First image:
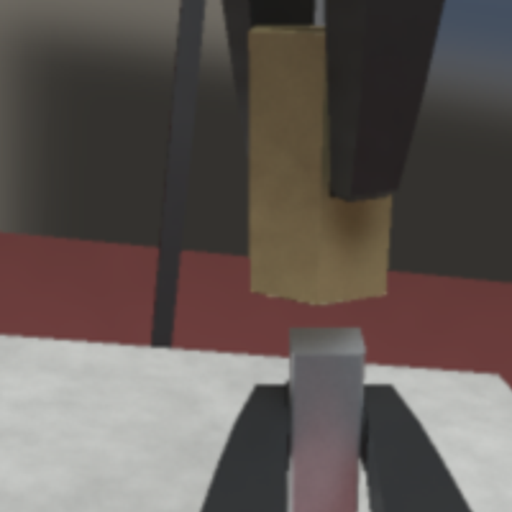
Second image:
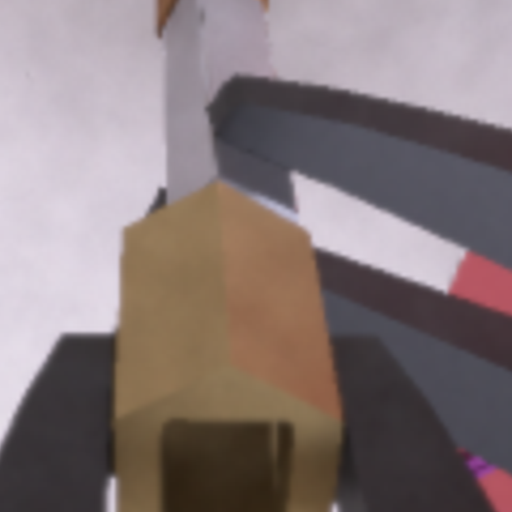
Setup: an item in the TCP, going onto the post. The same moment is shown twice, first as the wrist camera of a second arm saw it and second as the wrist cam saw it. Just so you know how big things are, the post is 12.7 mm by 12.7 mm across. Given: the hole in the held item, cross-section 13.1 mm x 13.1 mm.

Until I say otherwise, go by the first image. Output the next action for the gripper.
Turn the item 27° clockwise, as seen from its back end. Move the item 1.7 mm to the right and 2.3 mm nearer to the camera. Then slide it straight on.
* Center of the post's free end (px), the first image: (326, 340)
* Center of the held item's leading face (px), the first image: (318, 282)
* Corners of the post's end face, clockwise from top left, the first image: (289, 327), (359, 327), (366, 353), (290, 353)
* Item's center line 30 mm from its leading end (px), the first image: (323, 97)
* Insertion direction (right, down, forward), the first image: [0.00, 0.89, 0.45]
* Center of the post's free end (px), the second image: (233, 234)
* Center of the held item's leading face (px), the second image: (213, 275)
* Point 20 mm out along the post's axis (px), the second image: (241, 318)
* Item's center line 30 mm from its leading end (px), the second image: (222, 417)
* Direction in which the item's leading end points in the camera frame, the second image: [0.00, -0.59, 0.80]
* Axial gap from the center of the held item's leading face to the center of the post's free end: 9.7 mm
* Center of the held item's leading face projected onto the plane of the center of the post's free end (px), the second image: (210, 236)
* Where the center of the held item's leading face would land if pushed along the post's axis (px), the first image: (316, 335)
